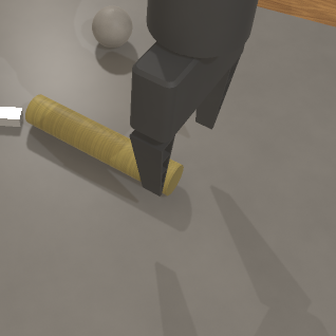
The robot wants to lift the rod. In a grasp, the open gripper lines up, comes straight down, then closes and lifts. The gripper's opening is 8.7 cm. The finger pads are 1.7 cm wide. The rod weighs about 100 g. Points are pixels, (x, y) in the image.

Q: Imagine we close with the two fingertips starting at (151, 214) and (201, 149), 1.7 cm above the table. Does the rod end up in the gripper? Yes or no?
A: Yes
